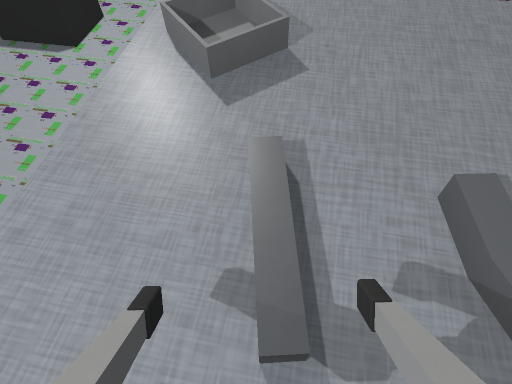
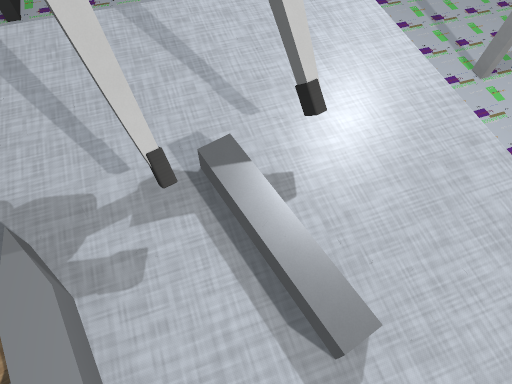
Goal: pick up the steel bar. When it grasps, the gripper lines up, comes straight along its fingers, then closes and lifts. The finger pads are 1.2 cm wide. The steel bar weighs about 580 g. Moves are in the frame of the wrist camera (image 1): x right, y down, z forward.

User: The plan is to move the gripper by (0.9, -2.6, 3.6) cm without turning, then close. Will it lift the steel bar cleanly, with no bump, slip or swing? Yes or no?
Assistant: Yes

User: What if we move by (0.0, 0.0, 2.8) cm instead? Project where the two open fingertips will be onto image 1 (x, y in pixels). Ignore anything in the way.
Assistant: (176, 284) and (341, 278)

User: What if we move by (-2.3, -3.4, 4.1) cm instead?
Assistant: (144, 222) and (299, 217)
